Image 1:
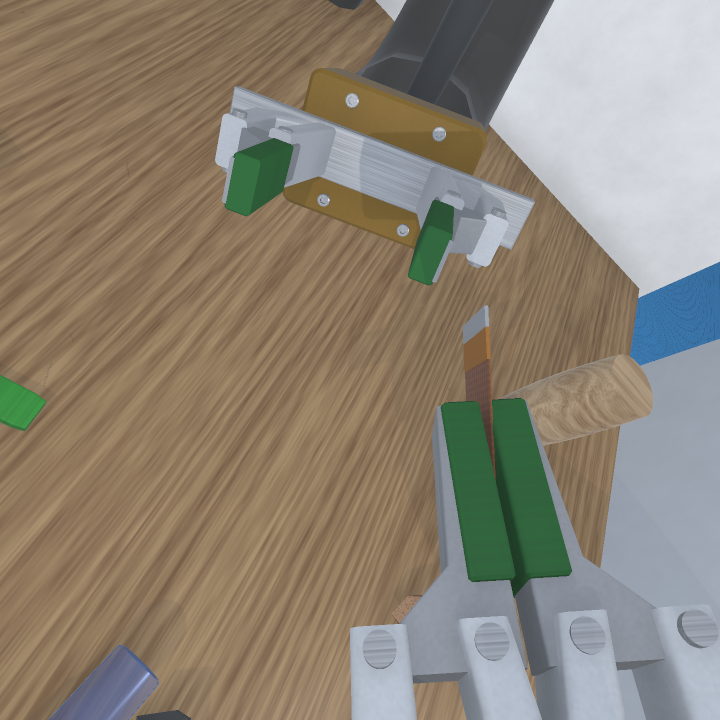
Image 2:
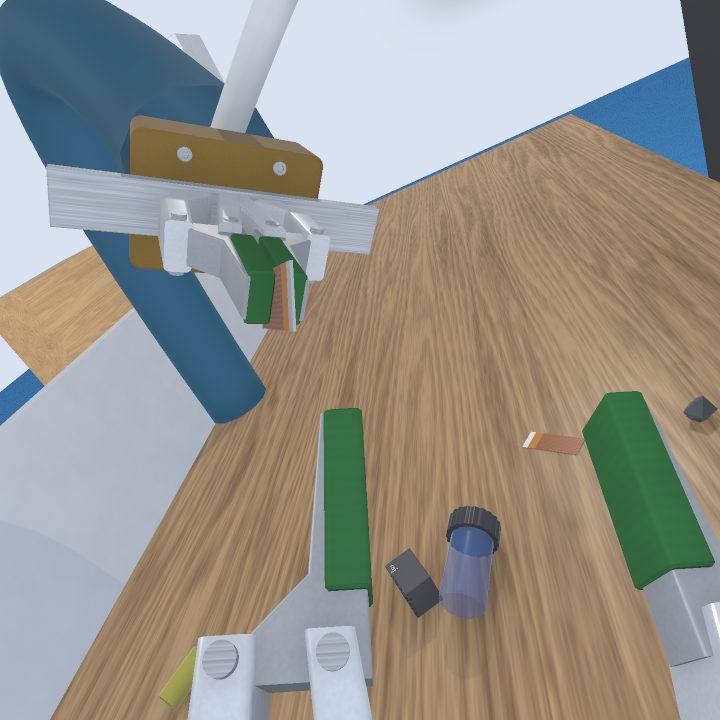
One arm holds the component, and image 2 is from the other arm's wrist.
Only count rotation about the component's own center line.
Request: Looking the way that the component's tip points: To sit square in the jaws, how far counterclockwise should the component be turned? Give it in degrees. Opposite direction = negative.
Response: +4

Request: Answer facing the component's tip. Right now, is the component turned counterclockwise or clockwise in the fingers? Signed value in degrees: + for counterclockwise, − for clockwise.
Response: +4

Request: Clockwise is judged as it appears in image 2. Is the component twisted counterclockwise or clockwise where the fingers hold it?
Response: counterclockwise

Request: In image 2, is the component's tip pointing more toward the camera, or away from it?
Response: toward

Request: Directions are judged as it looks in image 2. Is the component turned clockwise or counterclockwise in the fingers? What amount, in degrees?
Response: counterclockwise, 4°
